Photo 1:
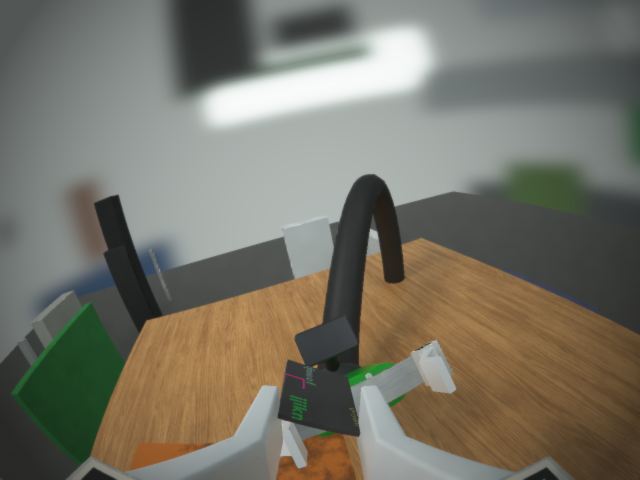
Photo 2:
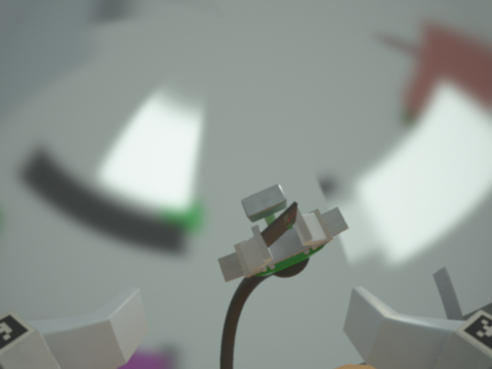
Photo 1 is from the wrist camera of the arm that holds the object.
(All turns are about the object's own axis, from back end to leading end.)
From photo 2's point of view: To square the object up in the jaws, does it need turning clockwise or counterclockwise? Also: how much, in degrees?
clockwise, 20 degrees
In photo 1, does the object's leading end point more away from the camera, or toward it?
away
